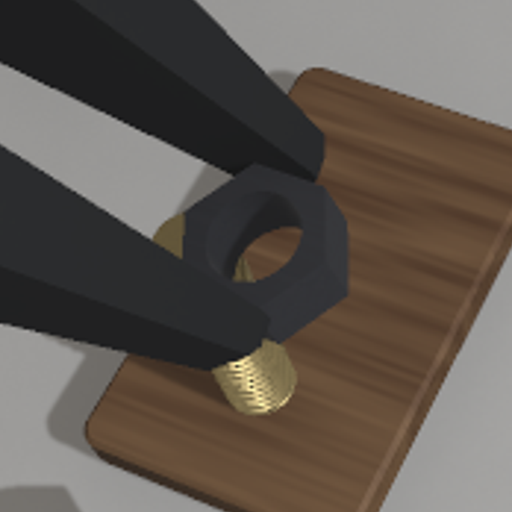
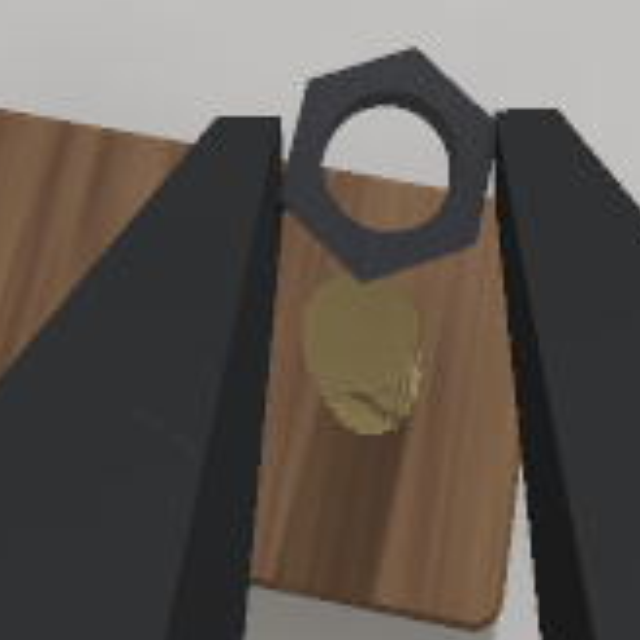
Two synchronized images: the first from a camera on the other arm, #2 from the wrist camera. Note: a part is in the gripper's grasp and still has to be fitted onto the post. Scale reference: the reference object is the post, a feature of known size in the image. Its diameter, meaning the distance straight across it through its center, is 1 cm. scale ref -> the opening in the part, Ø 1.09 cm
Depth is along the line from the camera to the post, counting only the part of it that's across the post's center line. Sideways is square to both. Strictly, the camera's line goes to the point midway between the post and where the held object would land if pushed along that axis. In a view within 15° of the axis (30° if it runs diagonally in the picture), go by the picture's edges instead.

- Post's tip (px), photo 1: (190, 244)
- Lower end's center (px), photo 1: (280, 270)
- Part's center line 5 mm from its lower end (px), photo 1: (264, 250)
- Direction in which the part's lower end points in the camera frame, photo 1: [0.19, 0.47, 0.86]
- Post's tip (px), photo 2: (358, 327)
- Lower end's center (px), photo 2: (385, 171)
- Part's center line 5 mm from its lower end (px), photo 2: (388, 164)
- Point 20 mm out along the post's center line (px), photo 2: (349, 284)
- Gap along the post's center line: 2 mm
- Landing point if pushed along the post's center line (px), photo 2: (386, 177)
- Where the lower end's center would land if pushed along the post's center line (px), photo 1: (284, 279)

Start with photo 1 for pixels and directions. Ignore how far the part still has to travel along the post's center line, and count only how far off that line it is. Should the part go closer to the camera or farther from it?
Farther

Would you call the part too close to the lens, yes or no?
Yes

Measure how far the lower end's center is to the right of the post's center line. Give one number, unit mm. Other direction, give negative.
8

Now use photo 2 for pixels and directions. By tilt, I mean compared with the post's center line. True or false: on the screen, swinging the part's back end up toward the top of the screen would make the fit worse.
False

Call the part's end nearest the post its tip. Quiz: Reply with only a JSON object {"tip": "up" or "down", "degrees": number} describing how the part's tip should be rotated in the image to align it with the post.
{"tip": "down", "degrees": 7}
